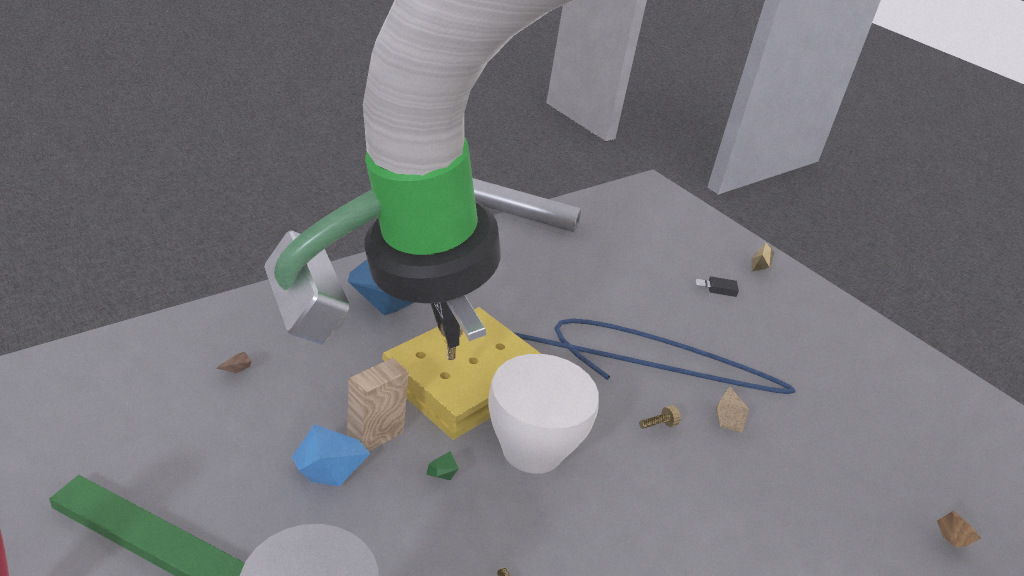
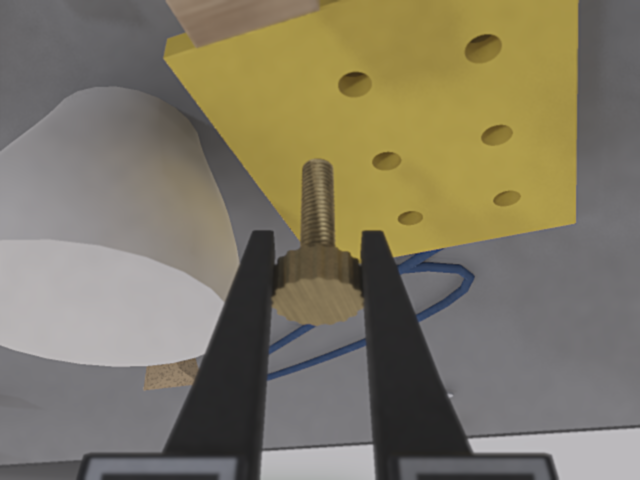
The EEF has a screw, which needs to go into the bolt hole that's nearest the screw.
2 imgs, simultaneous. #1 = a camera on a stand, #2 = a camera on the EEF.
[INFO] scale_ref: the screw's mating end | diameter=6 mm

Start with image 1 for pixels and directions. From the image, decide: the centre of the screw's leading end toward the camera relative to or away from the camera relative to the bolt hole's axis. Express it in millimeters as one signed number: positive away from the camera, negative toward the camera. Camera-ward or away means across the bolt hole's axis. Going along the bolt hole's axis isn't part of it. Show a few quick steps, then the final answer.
Image 1: tip at (451, 357), bolt hole at (445, 375)
Image 2: tip at (317, 168), bolt hole at (354, 84)
Let g be the gap along the axis, d the offset away from image 1's camera, and s the offset to the right in image 1
s ≈ 2.4 mm
In image 1 it looks 12.1 mm out along the axis: 0.74 g + 0.67 d = 12.1
In image 2 it looks -7.7 mm across the axis (right is positive): 0.86 d - 0.51 s = -7.7
Solving: g = 23.2 mm, d = -7.5 mm
Answer: -7.5
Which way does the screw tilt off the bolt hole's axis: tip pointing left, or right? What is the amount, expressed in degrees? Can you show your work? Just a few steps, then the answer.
Tip at (451, 357)
10 mm back along its center line: (451, 346)
If it were straight, that would be at (452, 346)
The difference has a component of 1.0 px left
At about 1.54 px/mm, that's 1.0 / 1.54 = 0.6 mm
Its tail end leans asin(0.6 / 10) = 3° that way, so its tip points right
Answer: right, 3°
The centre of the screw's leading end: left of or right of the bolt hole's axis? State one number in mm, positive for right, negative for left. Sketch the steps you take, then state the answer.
Tip at (451, 357), bolt hole at (445, 375)
Gap along the axis ≈ 23.1 mm
Pushed straight in, it lands at (447, 383)
Its miss has a component of 3.6 px right
Scale that way ≈ 1.48 px/mm
Offset = 3.6 / 1.48 = 2.4 mm
Answer: 2.4
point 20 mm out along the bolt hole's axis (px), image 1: (447, 353)
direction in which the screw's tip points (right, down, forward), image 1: [-0.07, 0.78, 0.62]
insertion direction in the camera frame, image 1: [-0.13, 0.80, 0.58]
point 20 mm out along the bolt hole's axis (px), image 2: (359, 159)
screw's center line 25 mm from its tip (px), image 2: (317, 284)
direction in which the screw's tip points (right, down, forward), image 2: [0.00, -0.79, 0.61]
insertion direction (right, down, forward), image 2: [-0.01, -0.84, 0.54]
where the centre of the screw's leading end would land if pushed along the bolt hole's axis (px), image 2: (317, 81)
